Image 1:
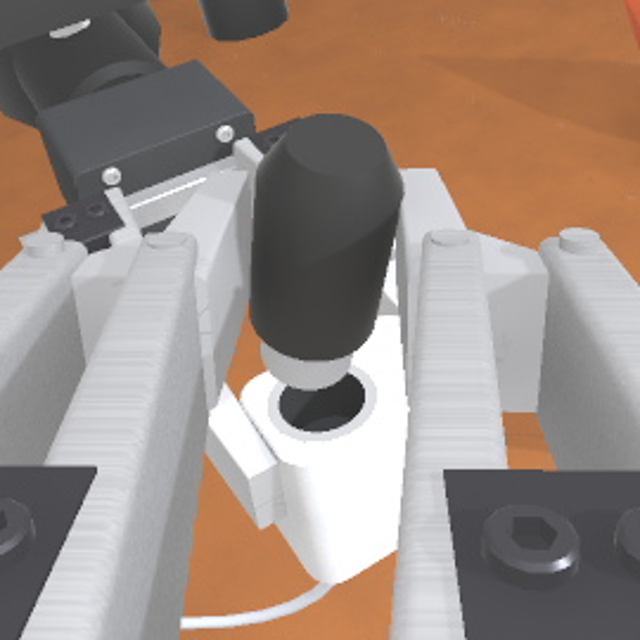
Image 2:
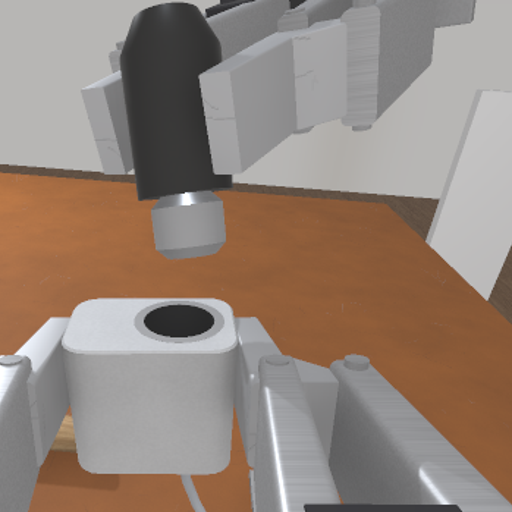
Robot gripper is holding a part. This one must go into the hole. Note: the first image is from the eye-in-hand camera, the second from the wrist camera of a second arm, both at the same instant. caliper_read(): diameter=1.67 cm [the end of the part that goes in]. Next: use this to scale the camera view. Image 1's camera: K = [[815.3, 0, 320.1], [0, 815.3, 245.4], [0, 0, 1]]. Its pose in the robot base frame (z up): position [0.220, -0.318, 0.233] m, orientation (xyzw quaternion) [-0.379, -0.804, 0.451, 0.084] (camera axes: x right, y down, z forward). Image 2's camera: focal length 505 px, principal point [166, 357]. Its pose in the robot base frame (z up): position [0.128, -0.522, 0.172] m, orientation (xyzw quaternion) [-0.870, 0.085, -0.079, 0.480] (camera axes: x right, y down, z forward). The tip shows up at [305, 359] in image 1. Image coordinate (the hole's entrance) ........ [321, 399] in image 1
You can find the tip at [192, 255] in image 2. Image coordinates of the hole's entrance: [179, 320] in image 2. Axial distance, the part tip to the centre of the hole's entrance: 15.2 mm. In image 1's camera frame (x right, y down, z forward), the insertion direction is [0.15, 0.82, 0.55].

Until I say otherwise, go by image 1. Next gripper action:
Tilt the part's tail end 12° left and 13° farther from the camera, pivoting on its tip. Shift the part 1.5 mm right and 4.8 mm farther from the camera. Then guide it straight in.
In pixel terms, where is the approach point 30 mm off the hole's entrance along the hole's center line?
[297, 279]
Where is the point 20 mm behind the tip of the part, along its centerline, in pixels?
[315, 286]
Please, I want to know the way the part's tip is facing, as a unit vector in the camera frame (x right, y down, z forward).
[-0.10, 0.71, 0.70]
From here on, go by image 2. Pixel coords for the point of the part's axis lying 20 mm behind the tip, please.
[182, 166]
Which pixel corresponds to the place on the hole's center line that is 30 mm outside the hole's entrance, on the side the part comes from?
[178, 196]
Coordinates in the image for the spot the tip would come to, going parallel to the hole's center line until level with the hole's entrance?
[191, 312]
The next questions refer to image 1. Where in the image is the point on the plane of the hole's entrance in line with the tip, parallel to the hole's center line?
[318, 418]
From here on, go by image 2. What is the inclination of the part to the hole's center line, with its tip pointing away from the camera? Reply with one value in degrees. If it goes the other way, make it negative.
-16
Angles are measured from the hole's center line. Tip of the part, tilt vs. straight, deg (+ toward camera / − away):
16°
